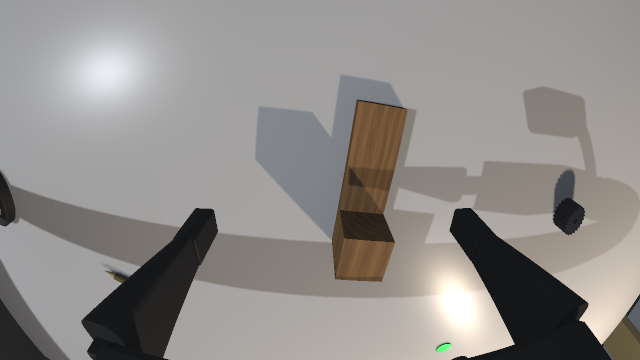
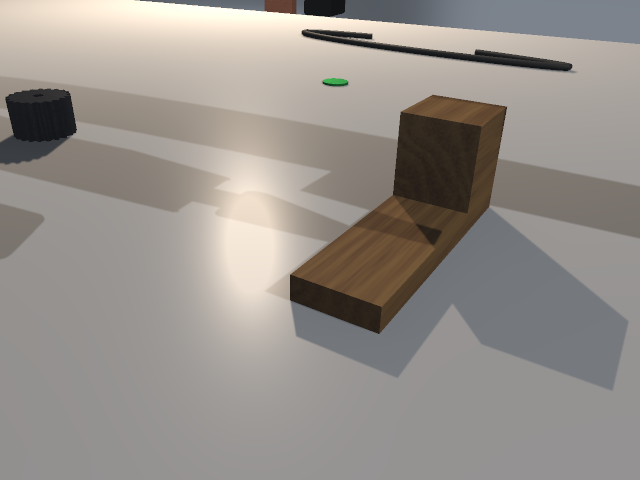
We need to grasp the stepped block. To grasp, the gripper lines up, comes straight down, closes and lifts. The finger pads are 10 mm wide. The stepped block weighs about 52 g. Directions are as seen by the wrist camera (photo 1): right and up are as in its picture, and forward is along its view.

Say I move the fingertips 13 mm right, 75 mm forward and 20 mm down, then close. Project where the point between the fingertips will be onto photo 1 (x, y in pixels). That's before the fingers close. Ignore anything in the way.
[349, 233]

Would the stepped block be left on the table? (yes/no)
no

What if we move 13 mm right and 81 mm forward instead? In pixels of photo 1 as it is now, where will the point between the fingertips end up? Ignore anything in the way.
[349, 205]

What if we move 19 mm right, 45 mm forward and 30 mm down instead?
[362, 259]

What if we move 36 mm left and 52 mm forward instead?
[275, 209]

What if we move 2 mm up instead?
[337, 218]

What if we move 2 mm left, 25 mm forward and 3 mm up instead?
[330, 209]

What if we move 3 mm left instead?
[329, 223]

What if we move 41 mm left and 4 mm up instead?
[246, 213]

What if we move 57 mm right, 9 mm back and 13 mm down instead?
[464, 250]
